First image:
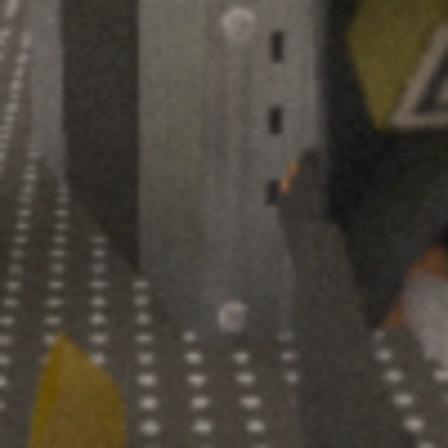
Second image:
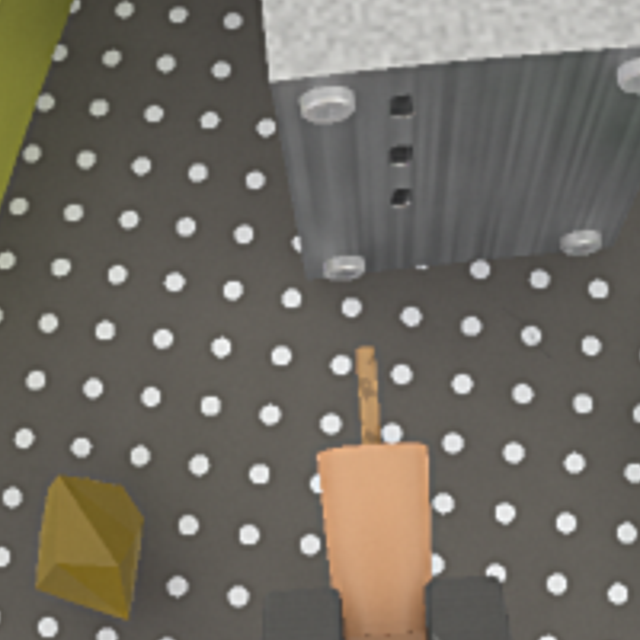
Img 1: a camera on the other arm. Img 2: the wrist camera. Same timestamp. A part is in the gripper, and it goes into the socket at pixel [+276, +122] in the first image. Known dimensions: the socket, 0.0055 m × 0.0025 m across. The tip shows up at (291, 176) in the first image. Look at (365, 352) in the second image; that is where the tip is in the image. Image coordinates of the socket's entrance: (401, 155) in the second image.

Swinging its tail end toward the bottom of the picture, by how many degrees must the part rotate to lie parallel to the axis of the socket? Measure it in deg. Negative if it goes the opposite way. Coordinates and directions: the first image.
-1
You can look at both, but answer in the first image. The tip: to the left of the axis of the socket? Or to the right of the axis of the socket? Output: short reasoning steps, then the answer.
Tip at (291, 176), socket at (276, 122)
Gap along the axis ≈ 22.6 mm
Pushed straight in, it lands at (239, 137)
Its miss has a component of 36.5 px to the left
Scale that way ≈ 5.37 px/mm
Offset = 36.5 / 5.37 = 6.8 mm
Answer: Left
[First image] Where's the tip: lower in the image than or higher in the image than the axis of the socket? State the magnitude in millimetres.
2.1 mm lower
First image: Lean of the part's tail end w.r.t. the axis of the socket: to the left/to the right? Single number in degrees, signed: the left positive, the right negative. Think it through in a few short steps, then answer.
Tip at (291, 176)
50 mm back along its center line: (429, 304)
If it were straight, that would be at (447, 294)
The difference has a component of 17.2 px to the left
At about 7.1 px/mm, that's 17.2 / 7.1 = 2.4 mm
Its tail end leans asin(2.4 / 50) = 3° that way, so its tip points to the right
Answer: +3
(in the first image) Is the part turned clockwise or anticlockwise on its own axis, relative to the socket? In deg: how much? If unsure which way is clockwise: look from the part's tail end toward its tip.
Hard to tell from this view: probably between 4° clockwise and 33° anticlockwise. I'd look again from closer, or from another side.
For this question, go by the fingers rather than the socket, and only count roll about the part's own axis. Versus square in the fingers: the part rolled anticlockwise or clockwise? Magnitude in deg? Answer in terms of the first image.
Can't tell exactly from this view: probably between 29° clockwise and 8° anticlockwise. I'd look again from closer, or from another side.
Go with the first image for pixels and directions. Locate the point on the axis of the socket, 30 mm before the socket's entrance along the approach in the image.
(351, 173)
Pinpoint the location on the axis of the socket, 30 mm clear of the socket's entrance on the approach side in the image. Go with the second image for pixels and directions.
(434, 405)
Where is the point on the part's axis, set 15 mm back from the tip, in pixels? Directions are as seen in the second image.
(374, 483)
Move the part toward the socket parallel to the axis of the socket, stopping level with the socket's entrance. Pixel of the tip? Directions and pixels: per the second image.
(343, 169)
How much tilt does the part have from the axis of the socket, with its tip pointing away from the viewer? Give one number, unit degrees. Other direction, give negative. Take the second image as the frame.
-1
